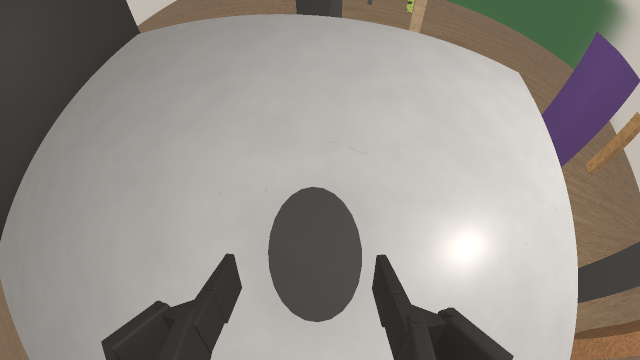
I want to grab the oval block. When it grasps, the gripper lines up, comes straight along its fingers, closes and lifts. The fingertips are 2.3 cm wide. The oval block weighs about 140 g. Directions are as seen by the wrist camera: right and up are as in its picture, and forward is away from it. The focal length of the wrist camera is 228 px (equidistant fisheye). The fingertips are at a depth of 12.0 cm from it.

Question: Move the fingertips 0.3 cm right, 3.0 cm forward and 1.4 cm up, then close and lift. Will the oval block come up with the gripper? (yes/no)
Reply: yes

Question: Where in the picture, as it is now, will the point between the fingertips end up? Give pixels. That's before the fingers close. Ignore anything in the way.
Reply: (312, 238)

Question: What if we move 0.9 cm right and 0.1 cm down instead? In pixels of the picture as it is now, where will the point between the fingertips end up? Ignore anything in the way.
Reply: (321, 276)

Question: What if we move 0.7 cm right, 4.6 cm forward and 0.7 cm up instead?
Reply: (317, 242)

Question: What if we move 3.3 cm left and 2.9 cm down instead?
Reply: (252, 312)

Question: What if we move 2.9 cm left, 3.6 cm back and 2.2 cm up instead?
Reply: (226, 257)

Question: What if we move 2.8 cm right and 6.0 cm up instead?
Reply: (357, 167)

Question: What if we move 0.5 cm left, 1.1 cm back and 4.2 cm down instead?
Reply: (297, 343)

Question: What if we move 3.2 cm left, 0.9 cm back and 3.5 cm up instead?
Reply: (240, 215)
